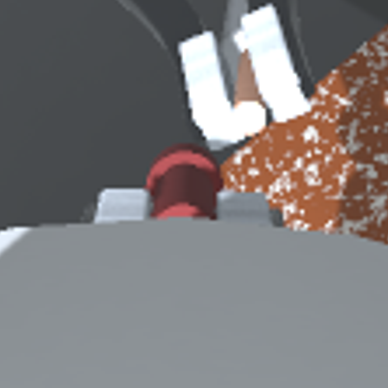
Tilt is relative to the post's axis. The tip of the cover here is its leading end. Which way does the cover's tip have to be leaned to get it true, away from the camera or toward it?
Toward
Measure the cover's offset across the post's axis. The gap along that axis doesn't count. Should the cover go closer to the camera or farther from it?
Closer
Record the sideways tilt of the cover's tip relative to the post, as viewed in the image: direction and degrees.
Left, 2°
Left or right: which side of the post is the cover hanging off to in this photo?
left
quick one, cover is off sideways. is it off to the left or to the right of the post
to the left
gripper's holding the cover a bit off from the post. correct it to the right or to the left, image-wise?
to the right
